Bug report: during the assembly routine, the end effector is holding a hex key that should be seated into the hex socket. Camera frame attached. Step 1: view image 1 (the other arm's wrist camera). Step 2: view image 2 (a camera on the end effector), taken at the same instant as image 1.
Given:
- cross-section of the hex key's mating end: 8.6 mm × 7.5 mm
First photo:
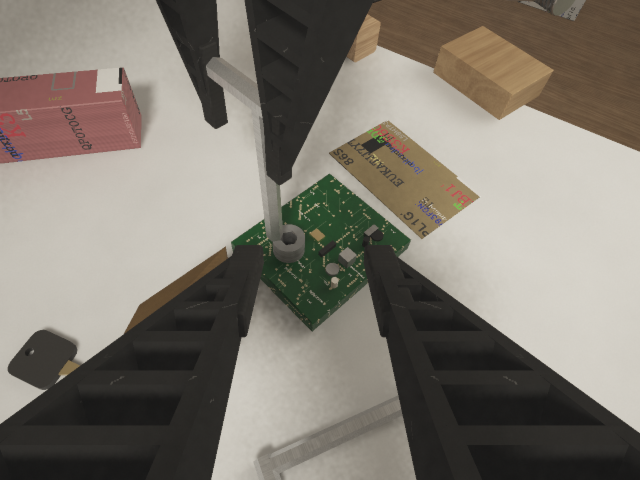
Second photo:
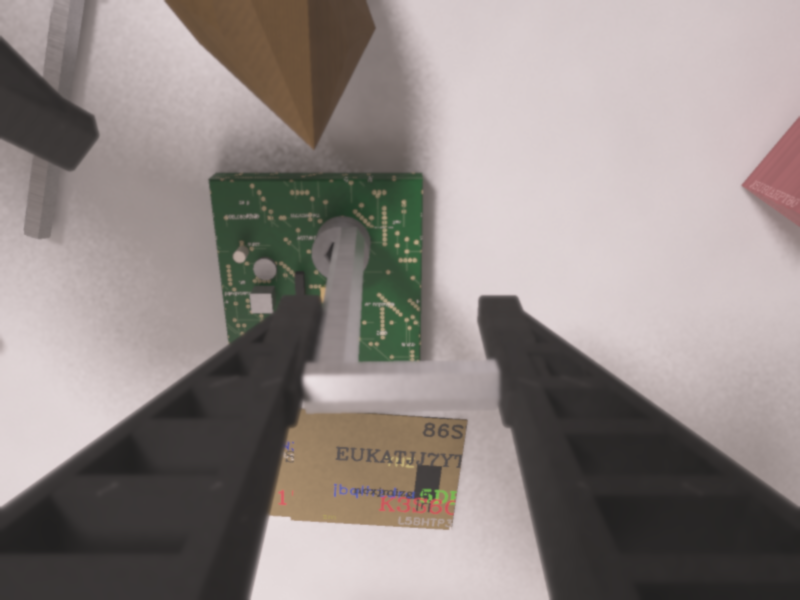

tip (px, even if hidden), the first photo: (274, 235)
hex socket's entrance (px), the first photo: (288, 237)
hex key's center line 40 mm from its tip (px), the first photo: (269, 182)
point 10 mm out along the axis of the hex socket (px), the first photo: (288, 226)
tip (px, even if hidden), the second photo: (349, 239)
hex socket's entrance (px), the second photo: (340, 254)
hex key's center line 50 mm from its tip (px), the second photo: (340, 311)
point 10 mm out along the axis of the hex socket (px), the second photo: (337, 266)
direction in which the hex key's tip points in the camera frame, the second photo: [-0.03, -0.40, 0.91]
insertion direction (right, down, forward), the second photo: [0.00, -0.40, 0.92]
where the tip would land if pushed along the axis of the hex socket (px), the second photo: (351, 234)
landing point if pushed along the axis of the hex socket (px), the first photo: (275, 240)
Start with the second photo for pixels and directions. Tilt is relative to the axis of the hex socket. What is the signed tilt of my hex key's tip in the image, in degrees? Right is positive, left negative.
-2°
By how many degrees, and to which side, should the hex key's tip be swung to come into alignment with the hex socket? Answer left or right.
2 degrees, right
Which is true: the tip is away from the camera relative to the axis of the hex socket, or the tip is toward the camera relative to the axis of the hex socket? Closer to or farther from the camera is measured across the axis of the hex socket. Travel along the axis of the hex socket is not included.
toward
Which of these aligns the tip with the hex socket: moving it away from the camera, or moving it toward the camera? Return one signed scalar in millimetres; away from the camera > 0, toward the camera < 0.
7.0
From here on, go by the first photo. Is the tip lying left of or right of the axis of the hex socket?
left
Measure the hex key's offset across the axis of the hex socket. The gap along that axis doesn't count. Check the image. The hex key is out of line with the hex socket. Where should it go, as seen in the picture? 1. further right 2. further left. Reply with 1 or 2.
1
